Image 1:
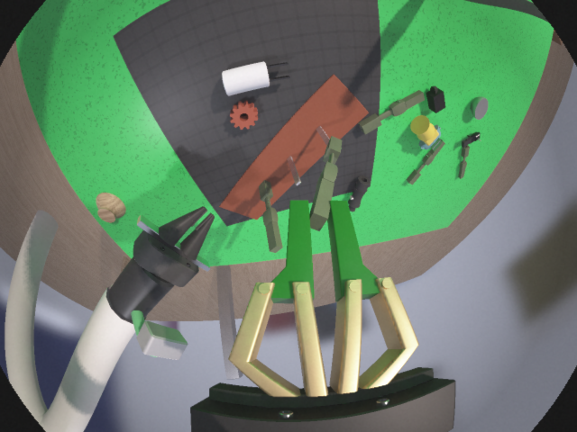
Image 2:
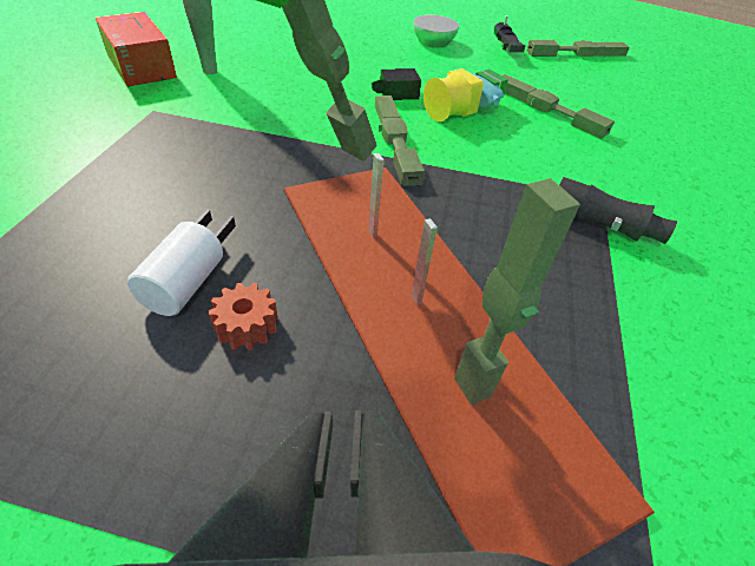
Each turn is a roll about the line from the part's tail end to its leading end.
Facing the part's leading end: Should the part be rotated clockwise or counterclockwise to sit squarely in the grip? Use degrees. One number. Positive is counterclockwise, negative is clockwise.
-15
